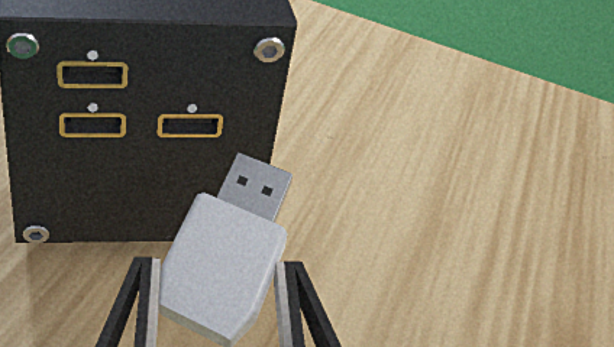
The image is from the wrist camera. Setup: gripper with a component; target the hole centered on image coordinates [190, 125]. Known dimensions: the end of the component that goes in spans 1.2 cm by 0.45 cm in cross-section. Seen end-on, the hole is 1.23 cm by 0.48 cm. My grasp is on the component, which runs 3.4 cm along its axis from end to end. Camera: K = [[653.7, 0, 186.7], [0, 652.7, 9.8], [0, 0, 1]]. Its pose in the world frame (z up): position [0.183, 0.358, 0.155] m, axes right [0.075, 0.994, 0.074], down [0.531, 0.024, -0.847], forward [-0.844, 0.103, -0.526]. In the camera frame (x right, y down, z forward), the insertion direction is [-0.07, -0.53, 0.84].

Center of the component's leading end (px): [264, 167]
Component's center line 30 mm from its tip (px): [203, 306]
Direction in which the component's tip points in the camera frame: [0.44, -0.69, 0.58]
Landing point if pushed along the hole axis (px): [254, 124]
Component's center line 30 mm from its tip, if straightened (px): [296, 299]
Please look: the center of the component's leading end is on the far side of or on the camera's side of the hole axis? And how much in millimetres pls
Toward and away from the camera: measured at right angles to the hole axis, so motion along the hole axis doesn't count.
Far side, 2.8 mm
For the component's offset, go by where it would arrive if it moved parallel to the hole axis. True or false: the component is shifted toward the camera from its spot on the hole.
False
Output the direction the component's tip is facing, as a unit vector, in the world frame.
[-0.82, 0.48, 0.31]
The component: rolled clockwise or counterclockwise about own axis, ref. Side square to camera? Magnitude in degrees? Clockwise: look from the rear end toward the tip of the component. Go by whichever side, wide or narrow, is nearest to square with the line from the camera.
Counterclockwise, 8.8°
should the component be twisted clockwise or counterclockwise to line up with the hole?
clockwise
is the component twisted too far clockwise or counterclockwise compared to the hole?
counterclockwise
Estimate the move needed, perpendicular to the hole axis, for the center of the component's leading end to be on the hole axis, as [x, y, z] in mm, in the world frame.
[0.0, -14.4, -0.6]
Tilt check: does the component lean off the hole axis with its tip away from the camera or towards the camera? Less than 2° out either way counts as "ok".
Towards
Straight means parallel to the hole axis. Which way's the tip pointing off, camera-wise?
Toward the camera.
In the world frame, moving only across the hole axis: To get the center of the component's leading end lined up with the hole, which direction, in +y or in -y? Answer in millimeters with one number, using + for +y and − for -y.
-14.4
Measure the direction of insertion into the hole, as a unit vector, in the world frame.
[-1.00, 0.00, 0.00]
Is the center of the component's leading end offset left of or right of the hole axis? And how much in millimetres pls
Right, 14.1 mm
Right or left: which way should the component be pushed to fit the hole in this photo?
It should be pushed to the left.
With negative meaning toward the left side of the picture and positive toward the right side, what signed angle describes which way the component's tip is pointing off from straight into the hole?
+32.5°
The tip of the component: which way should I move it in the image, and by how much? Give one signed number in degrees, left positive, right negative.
32.5°
